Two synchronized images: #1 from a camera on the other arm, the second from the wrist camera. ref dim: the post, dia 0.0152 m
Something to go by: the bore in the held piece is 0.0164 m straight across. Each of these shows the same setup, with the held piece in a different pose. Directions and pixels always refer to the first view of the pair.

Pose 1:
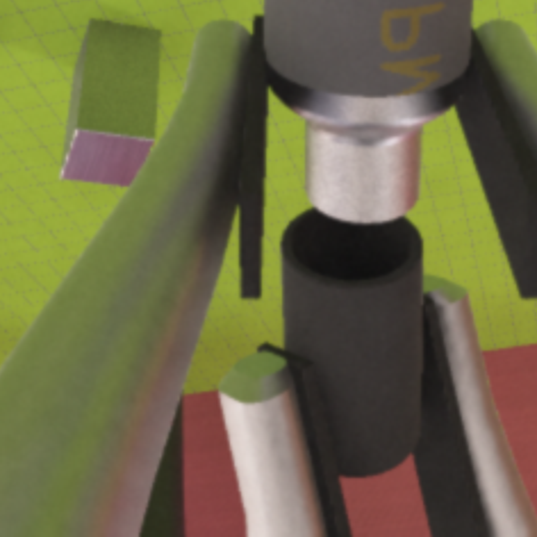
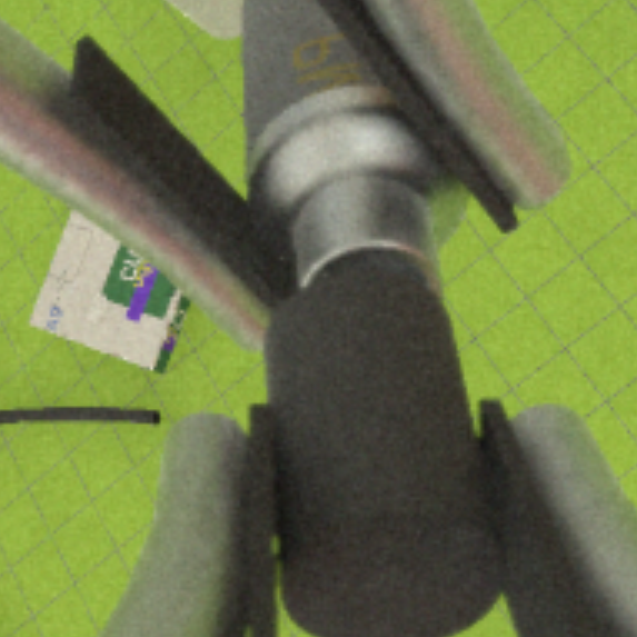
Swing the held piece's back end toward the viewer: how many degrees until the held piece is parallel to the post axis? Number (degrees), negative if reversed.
0
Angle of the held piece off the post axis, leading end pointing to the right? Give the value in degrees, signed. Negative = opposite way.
-2
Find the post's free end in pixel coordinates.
(362, 189)
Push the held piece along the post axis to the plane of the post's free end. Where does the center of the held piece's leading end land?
(352, 196)

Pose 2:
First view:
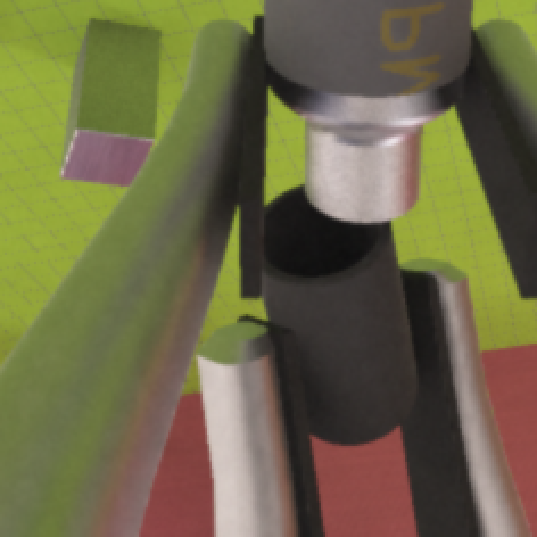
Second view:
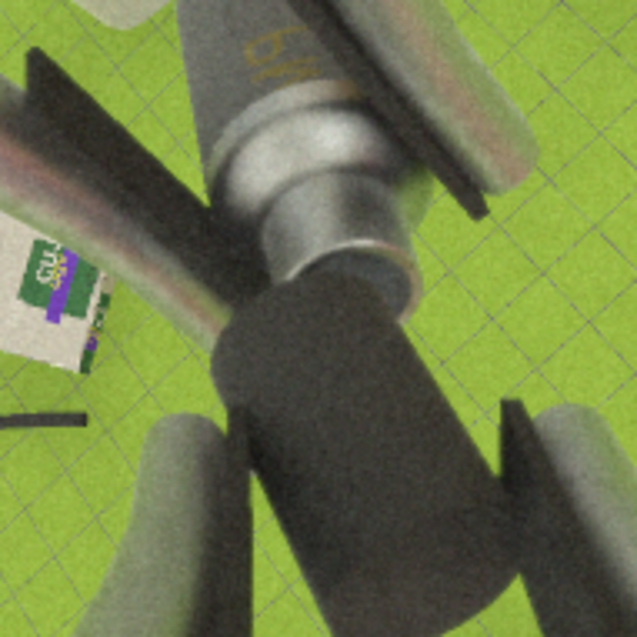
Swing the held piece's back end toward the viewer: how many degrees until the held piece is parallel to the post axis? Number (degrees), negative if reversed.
+9
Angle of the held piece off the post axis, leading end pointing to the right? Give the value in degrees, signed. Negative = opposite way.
-10
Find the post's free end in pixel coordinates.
(362, 189)
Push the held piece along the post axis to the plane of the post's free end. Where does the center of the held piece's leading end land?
(319, 200)
